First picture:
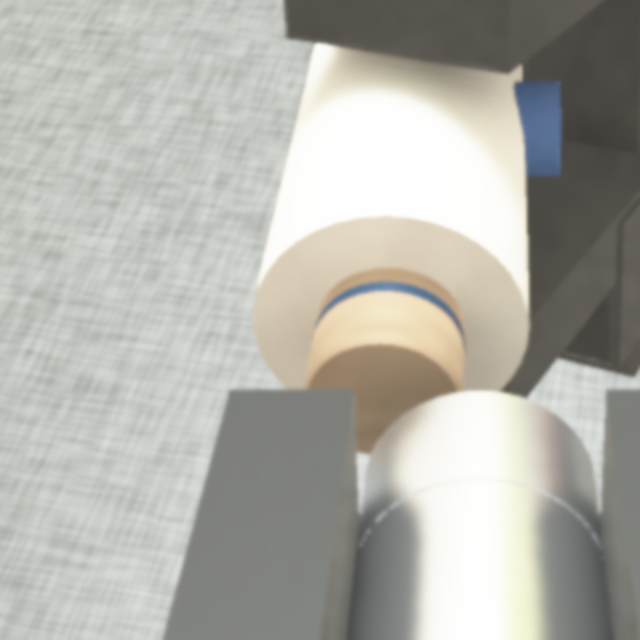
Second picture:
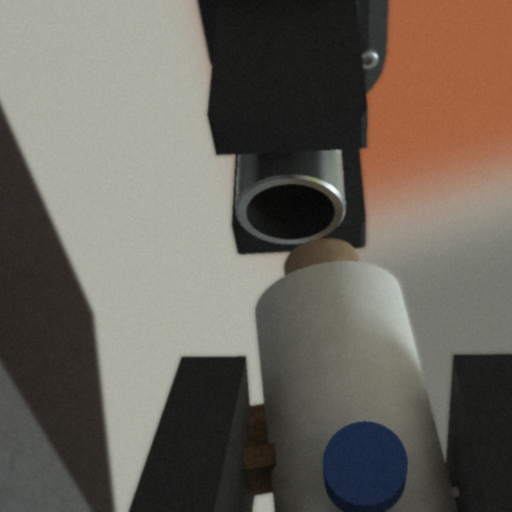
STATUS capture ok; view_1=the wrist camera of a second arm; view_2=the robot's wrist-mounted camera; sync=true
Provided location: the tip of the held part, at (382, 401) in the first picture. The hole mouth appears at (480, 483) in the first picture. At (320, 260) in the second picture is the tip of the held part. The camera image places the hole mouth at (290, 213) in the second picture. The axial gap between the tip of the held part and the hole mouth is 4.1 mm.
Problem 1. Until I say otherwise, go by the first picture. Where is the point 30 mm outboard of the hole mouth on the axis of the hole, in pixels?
(480, 265)
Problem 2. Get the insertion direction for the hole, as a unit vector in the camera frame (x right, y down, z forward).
[0.00, 0.38, -0.92]
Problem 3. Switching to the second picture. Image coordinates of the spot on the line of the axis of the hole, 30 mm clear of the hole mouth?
(292, 395)
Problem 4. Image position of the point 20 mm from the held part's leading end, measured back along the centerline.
(341, 374)
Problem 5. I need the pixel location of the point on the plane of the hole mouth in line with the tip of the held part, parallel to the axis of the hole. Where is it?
(320, 239)
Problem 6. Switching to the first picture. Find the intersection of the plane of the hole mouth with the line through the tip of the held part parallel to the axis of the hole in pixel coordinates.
(379, 436)
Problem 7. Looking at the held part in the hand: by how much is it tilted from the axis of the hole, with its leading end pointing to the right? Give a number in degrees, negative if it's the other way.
0
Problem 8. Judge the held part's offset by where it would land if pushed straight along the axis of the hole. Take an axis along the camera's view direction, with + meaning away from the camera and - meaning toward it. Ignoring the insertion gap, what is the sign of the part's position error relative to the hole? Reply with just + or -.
-
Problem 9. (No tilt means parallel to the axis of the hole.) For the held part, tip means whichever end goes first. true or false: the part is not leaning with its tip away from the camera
false
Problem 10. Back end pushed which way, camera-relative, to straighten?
Away from the camera.
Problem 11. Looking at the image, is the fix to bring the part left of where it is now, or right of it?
The fix is to bring it right.
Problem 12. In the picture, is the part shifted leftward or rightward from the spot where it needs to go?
It's shifted leftward.
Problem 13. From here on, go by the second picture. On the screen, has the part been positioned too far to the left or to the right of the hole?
It has been positioned too far to the right.
